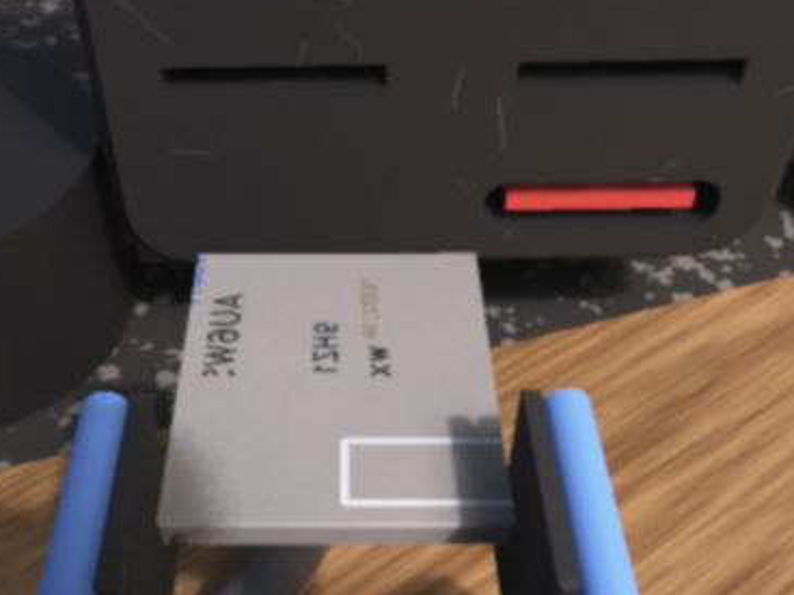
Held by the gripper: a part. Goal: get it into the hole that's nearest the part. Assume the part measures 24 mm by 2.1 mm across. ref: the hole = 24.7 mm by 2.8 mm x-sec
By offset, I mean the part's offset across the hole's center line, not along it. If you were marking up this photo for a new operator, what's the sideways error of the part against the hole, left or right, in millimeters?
Right, 6.6 mm

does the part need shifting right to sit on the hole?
no

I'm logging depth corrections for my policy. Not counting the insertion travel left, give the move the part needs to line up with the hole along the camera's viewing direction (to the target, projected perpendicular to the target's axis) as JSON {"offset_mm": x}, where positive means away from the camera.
{"offset_mm": 2.1}

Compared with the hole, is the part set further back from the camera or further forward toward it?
Further forward

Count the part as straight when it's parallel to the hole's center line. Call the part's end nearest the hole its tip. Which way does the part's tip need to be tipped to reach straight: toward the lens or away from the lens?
Toward the lens, by 3°.

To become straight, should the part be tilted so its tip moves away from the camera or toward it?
It should be tilted so its tip moves toward the camera.
